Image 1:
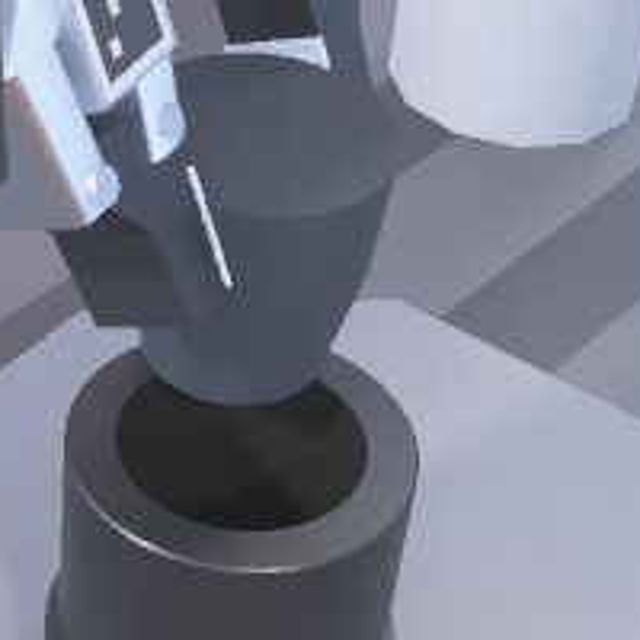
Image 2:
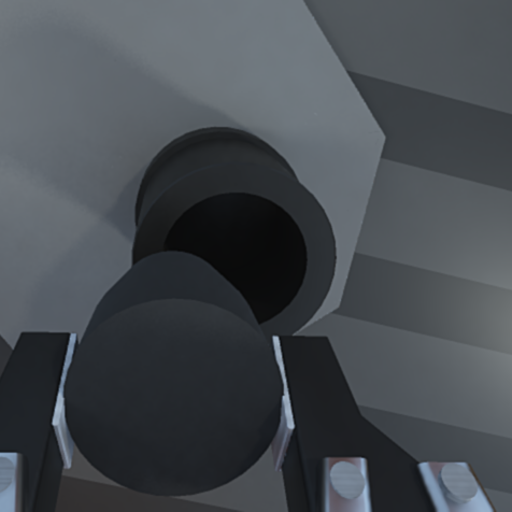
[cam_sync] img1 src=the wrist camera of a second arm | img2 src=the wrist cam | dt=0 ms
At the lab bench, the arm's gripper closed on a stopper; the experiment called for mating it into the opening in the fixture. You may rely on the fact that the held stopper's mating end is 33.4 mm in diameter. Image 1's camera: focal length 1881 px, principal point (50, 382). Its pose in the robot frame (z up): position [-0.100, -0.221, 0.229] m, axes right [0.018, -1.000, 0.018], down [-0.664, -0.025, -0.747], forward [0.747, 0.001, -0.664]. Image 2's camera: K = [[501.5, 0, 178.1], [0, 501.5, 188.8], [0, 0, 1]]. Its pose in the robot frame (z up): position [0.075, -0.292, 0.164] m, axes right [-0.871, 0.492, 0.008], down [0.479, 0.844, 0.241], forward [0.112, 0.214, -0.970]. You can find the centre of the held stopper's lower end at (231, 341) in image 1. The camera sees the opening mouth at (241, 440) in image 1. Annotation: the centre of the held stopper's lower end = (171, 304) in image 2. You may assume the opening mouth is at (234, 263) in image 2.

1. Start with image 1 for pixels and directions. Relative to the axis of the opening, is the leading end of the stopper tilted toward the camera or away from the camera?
Away

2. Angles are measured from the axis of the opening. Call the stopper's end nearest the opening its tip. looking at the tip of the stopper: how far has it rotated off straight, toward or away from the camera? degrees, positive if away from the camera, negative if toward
+2°

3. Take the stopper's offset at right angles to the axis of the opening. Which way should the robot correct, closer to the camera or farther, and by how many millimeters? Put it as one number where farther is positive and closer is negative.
-16.7 mm

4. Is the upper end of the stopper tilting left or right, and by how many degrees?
Right, 2 degrees

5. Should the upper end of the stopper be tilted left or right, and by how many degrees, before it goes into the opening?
Left, 2 degrees
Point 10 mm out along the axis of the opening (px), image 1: (247, 384)
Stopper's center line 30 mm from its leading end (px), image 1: (256, 169)
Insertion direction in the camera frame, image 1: [-0.02, 0.75, 0.66]
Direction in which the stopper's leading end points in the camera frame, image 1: [-0.04, 0.73, 0.69]
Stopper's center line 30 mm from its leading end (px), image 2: (173, 379)
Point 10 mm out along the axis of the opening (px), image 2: (239, 281)
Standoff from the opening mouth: 3.0 mm
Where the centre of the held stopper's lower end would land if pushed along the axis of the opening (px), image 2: (171, 298)
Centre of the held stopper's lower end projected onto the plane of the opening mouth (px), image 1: (230, 357)
